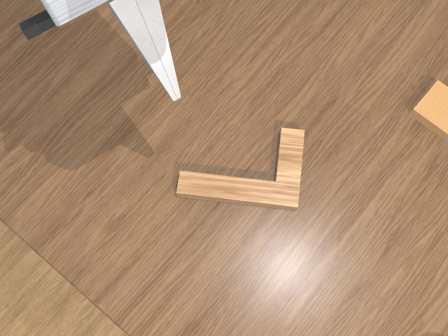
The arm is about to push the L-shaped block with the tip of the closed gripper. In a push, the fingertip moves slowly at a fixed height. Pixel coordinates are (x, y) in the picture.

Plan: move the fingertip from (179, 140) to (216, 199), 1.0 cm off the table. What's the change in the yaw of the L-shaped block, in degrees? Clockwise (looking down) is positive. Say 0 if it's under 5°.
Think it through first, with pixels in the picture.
In the picture, it goes mostly down.
The center of mass is at (255, 179).
The push's line passes left of the center of mass.
Pushing down, left of the center of mass, turns it counterclockwise.
Answer: -21
